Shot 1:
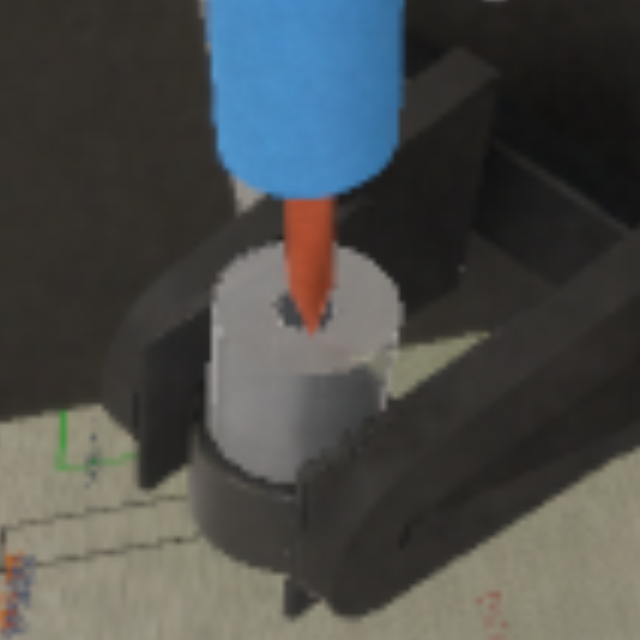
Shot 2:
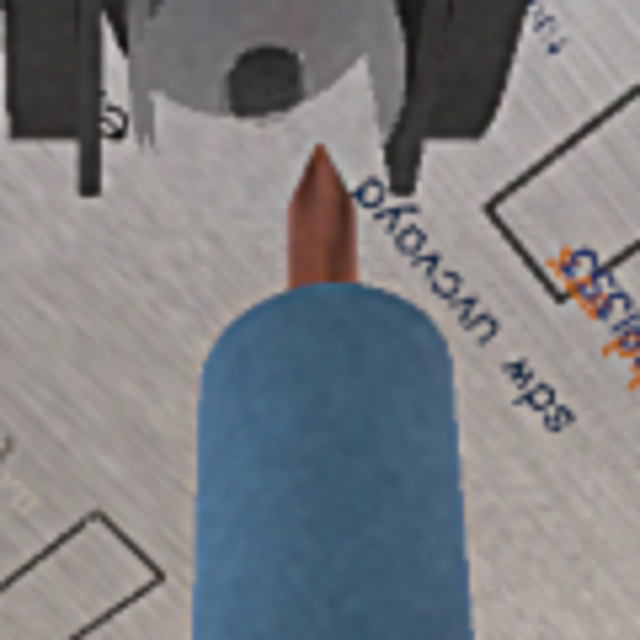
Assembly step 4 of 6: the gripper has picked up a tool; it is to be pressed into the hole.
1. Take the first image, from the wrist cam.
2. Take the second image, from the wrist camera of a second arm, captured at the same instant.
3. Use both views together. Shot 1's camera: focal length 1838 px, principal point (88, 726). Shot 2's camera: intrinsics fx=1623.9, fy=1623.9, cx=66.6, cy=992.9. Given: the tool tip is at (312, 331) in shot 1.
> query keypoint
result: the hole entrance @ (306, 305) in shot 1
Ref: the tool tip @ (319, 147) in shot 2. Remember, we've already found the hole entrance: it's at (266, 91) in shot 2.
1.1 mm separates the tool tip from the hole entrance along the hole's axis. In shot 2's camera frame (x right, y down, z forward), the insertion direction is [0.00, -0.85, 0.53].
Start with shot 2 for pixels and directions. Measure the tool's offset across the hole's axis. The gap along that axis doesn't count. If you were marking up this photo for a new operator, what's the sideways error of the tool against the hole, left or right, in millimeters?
Right, 2.4 mm
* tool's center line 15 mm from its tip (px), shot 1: (308, 183)
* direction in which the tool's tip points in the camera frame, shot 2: [0.06, -0.88, 0.47]
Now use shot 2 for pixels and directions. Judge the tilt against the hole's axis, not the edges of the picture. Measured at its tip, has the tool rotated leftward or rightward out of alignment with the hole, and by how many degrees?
Rightward, 4°
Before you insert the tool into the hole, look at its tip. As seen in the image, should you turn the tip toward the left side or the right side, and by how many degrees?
The left side, 4 degrees
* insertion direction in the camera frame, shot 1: [0.03, 0.54, 0.84]
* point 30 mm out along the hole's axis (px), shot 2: (310, 454)
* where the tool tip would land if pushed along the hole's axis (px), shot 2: (317, 136)
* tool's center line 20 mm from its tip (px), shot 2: (325, 398)
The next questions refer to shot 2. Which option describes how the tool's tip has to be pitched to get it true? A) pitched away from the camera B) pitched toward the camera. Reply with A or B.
A
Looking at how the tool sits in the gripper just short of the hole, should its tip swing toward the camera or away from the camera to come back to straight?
Its tip should swing 3° away from the camera.
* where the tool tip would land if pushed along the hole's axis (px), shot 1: (311, 341)
